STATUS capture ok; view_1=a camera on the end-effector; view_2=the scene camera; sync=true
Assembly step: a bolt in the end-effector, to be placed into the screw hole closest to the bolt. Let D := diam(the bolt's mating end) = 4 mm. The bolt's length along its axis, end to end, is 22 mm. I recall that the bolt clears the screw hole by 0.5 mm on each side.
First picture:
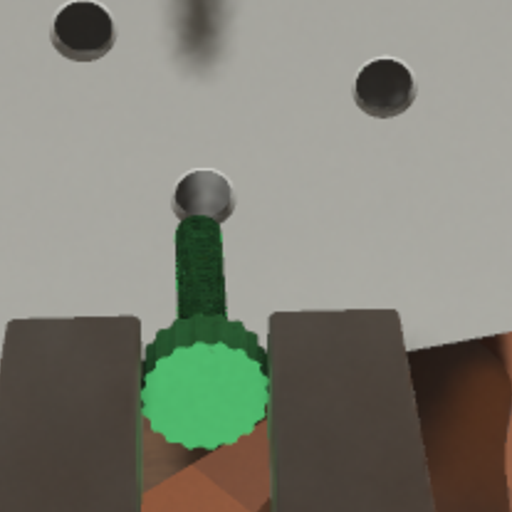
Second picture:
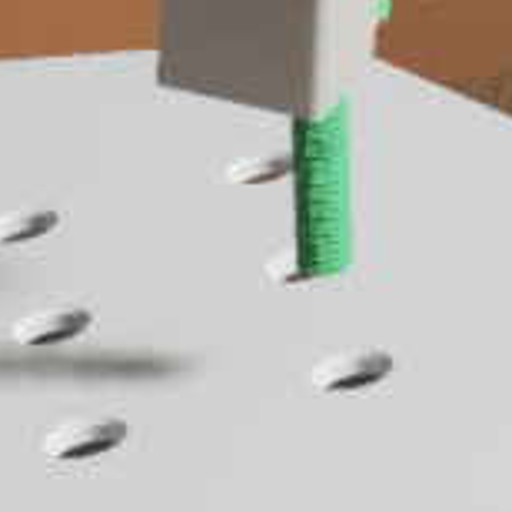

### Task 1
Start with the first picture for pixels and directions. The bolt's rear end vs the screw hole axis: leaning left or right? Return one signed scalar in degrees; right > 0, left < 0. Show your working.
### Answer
Tip at (198, 233)
20 mm back along its center line: (204, 377)
If it were straight, that would be at (198, 346)
The difference has a component of 5.8 px right
At about 13.48 px/mm, that's 5.8 / 13.48 = 0.4 mm
Its rear end leans asin(0.4 / 20) = 1° that way, so its tip points left
Final answer: 1
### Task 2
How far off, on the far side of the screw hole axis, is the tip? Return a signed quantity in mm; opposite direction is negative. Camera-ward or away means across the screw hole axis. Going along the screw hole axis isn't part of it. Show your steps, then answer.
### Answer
The first picture: tip at (198, 233), screw hole at (203, 198)
The second picture: tip at (324, 264), screw hole at (352, 370)
Let g be the gap along the axis, d the offset away from the first picture's camera, and s the offset to the right in the first picture
s ≈ -0.4 mm
In the first picture it looks 2.9 mm out along the axis: 0.4 g + 0.92 d = 2.9
In the second picture it looks 7.3 mm out along the axis: 0.9 g - 0.2 d + 0.4 s = 7.3
Solving: g = 8.2 mm, d = -0.4 mm
Final answer: -0.4
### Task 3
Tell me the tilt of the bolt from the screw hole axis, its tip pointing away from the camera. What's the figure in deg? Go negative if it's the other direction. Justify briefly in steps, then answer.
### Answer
Tip at (198, 233)
20 mm back along its center line: (204, 377)
If it were straight, that would be at (198, 346)
The difference has a component of 31.4 px farther from the camera
At about 12.11 px/mm, that's 31.4 / 12.11 = 2.6 mm
Its rear end leans asin(2.6 / 20) = 7° that way, so its tip points closer to the camera
Final answer: -7
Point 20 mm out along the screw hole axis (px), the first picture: (204, 302)
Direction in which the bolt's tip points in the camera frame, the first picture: [-0.12, -0.40, 0.91]
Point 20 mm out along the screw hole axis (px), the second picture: (305, 104)
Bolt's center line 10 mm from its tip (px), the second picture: (320, 131)
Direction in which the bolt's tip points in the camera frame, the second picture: [-0.03, 0.94, 0.34]
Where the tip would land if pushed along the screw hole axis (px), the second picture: (343, 373)
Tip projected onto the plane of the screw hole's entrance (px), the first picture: (198, 193)
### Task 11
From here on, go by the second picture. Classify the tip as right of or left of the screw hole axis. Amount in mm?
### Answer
Left, 0.6 mm
